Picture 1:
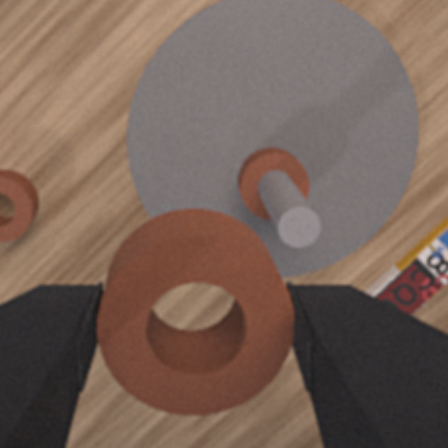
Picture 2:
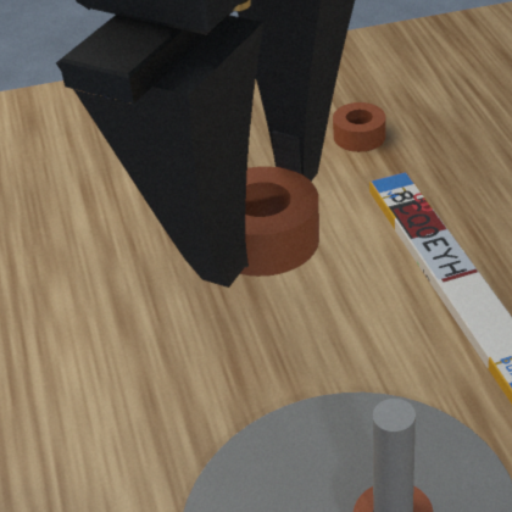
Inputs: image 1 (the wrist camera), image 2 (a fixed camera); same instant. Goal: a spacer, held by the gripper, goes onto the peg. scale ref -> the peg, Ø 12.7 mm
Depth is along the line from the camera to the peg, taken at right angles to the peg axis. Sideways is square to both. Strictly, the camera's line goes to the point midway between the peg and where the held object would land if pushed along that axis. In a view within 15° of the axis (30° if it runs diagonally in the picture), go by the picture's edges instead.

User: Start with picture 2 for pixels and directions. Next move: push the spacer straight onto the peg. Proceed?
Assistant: Not yet. Move the spacer 32.3 mm to the right and 21.4 mm away from the viewer. Then push it straight on.
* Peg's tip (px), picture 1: (299, 227)
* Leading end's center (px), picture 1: (192, 290)
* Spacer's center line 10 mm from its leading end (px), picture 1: (195, 322)
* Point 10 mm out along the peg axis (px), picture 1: (306, 238)
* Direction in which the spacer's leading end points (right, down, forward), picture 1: [-0.06, -0.24, 0.97]
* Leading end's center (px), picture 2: (263, 240)
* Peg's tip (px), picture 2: (394, 414)
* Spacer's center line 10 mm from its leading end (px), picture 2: (262, 206)
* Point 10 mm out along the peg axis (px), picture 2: (394, 391)
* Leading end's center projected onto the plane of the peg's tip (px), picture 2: (282, 480)
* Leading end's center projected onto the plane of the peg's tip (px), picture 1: (185, 164)
